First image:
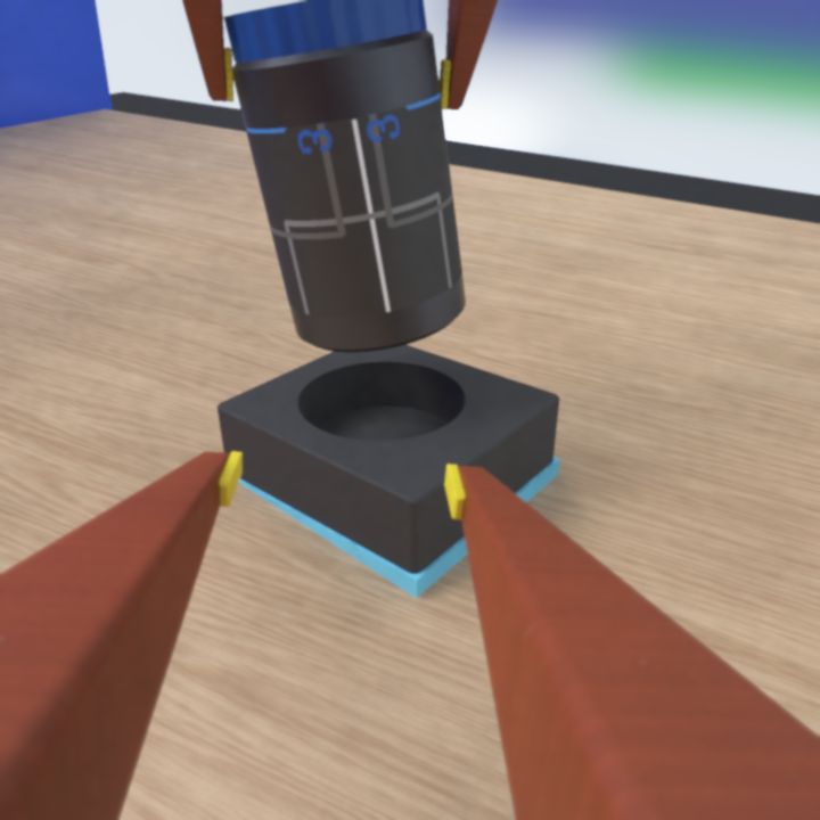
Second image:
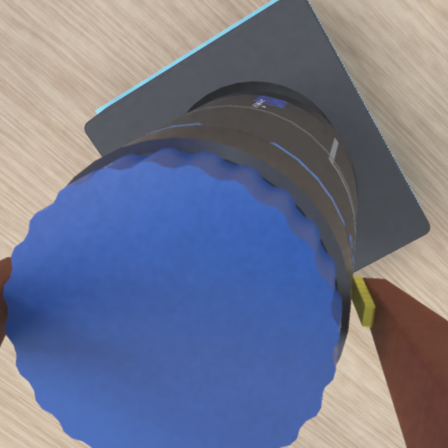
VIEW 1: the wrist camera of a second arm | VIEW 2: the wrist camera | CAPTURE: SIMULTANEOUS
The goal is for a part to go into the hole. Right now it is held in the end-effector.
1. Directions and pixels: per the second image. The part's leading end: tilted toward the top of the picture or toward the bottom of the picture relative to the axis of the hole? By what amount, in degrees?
3 degrees down
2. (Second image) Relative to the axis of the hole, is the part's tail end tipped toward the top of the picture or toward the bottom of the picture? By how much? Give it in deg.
3 degrees up
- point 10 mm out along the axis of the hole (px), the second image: (254, 179)
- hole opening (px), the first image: (381, 397)
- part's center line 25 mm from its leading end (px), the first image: (368, 249)
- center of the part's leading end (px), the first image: (381, 317)
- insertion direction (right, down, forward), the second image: [0.01, -0.33, 0.95]
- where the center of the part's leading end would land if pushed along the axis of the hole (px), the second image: (258, 165)
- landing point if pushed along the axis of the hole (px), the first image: (383, 394)
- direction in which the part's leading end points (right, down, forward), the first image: [0.15, 0.86, 0.48]
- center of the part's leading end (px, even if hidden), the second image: (257, 191)
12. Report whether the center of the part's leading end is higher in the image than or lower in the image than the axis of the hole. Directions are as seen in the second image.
higher
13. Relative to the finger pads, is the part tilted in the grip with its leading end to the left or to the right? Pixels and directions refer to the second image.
right
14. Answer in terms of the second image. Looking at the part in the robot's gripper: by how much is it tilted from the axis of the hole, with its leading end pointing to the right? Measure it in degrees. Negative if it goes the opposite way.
8
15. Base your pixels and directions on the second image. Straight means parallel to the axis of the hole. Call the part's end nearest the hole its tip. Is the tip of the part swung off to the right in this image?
Yes.
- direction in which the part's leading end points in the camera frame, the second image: [0.15, -0.28, 0.95]
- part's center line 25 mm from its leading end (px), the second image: (243, 212)
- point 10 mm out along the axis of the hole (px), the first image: (381, 373)
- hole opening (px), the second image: (255, 171)
